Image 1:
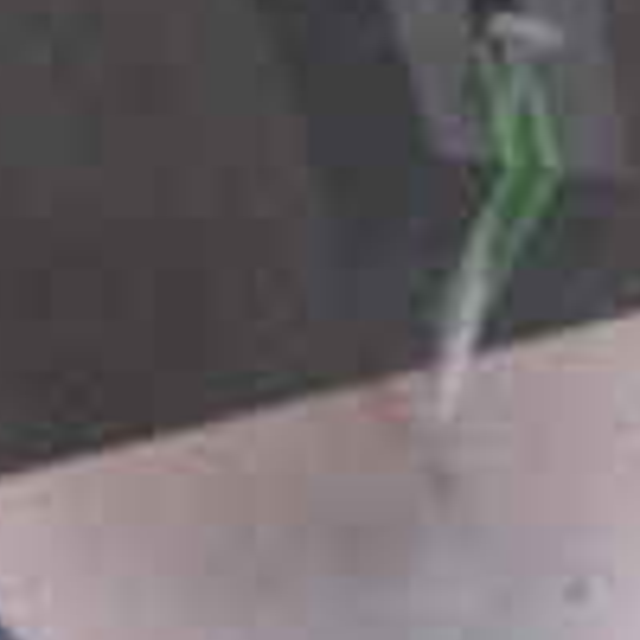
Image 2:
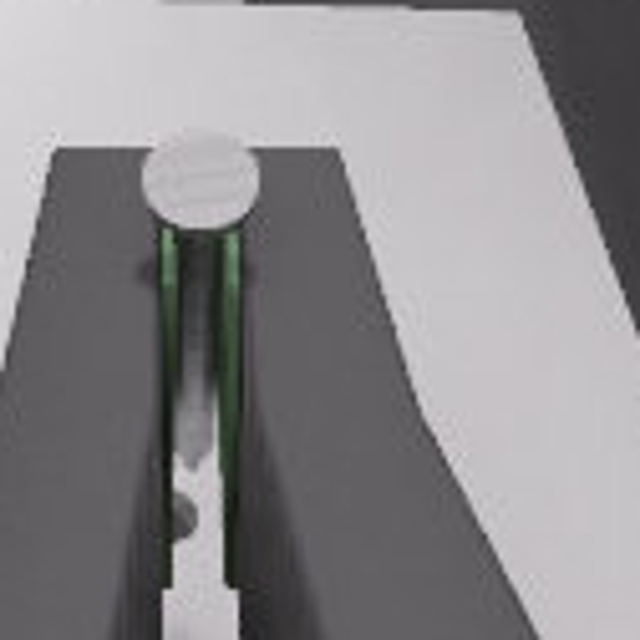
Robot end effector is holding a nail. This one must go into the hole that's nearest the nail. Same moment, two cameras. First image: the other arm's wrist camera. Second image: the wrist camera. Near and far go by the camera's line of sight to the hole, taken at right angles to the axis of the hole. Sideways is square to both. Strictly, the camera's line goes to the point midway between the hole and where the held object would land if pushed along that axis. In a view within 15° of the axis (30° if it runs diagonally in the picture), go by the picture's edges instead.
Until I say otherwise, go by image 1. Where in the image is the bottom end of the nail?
(435, 426)

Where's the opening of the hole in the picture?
(435, 478)

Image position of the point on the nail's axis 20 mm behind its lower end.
(488, 193)

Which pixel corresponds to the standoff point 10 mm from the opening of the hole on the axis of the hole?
(431, 367)

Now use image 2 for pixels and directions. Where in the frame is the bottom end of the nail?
(192, 469)

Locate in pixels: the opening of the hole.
(170, 514)

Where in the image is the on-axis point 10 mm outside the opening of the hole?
(215, 434)

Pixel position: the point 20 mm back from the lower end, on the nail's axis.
(196, 310)

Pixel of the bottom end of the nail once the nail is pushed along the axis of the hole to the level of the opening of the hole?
(170, 508)

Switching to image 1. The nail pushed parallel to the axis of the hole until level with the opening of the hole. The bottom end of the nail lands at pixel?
(436, 480)

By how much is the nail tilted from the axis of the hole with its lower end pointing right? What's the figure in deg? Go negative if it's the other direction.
-14

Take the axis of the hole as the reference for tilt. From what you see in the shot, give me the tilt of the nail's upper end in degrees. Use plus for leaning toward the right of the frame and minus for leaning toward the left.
14°

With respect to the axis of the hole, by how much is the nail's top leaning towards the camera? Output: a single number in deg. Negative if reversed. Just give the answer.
-9

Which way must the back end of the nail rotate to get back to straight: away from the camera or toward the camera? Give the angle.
Toward the camera, 9°
